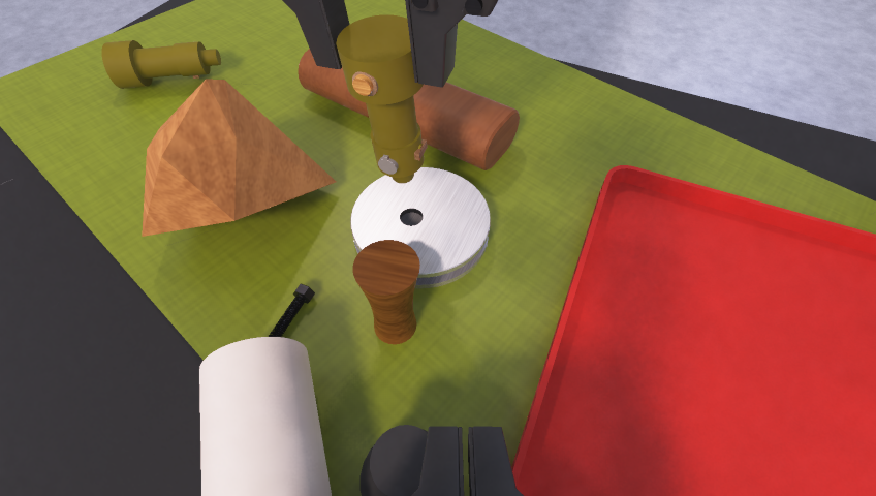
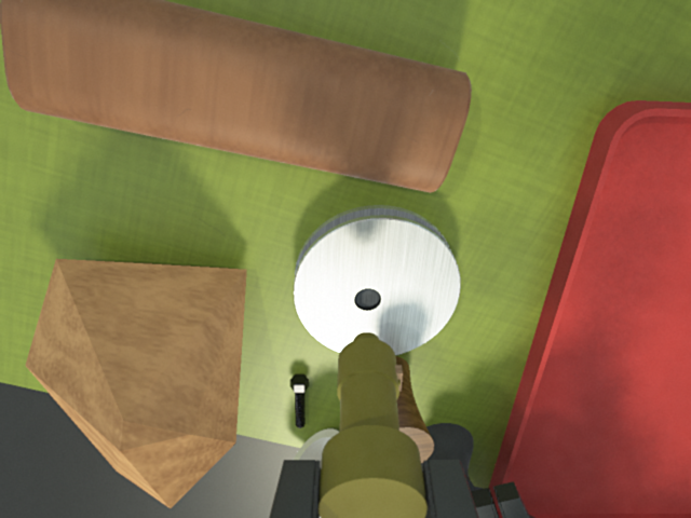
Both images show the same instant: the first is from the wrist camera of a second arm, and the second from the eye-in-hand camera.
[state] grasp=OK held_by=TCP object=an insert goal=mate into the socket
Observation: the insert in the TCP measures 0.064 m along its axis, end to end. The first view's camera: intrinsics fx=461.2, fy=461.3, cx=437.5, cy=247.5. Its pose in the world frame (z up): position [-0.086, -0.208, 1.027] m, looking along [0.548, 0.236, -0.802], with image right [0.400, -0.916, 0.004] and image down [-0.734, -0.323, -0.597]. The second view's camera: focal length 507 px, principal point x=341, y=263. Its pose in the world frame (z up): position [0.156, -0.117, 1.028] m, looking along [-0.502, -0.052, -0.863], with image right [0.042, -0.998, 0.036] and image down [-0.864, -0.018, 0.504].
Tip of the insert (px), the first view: x=403, y=175
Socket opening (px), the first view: x=411, y=217
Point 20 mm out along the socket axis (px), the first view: x=409, y=187
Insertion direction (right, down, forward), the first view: [0.00, 0.60, 0.80]
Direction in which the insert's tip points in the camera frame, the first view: [0.06, 0.57, 0.82]
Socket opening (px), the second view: x=367, y=299
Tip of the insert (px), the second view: x=366, y=341
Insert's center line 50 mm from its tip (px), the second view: x=370, y=464
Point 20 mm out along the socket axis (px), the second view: x=372, y=330
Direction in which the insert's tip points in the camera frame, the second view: [0.02, -0.55, 0.84]
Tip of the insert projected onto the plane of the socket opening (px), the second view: x=361, y=299
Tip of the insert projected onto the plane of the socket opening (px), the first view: x=406, y=215
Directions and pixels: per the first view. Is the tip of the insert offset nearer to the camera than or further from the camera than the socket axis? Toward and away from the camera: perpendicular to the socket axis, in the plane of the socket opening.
Further
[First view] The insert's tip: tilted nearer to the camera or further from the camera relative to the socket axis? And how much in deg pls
Further, 1 degree
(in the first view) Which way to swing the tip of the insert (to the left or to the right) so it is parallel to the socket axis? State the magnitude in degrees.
Left, 4 degrees
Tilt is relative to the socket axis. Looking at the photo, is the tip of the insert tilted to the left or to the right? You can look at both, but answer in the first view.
To the right.
